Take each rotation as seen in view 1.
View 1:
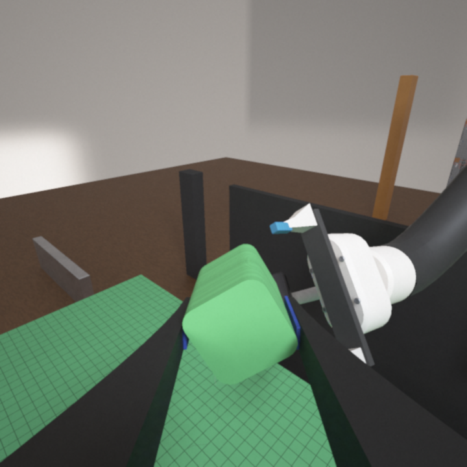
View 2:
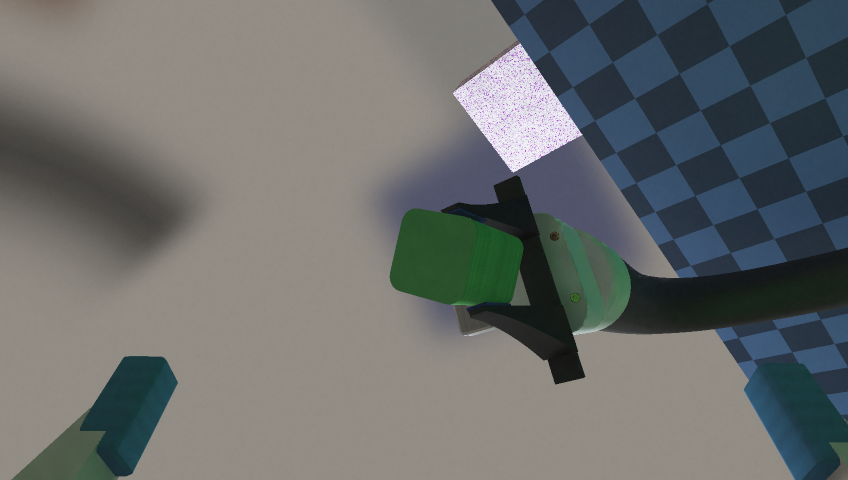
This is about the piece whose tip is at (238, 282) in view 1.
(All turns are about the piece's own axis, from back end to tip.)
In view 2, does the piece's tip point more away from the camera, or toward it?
toward

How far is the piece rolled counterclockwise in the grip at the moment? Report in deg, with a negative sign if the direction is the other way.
31
